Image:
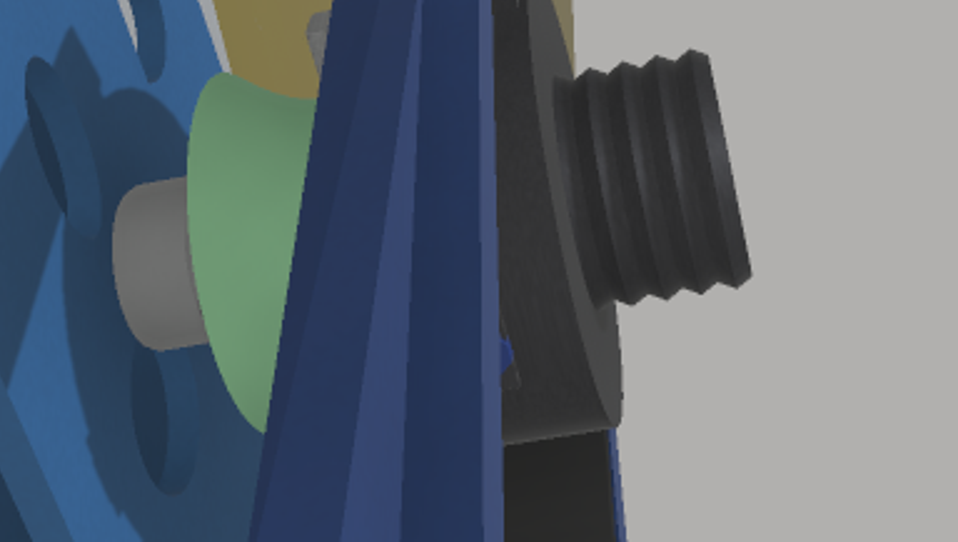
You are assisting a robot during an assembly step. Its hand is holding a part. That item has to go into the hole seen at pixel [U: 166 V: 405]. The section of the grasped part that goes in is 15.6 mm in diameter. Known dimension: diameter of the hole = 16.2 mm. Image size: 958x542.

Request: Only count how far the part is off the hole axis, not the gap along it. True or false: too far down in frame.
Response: False
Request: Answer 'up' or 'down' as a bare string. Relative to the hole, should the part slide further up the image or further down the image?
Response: down
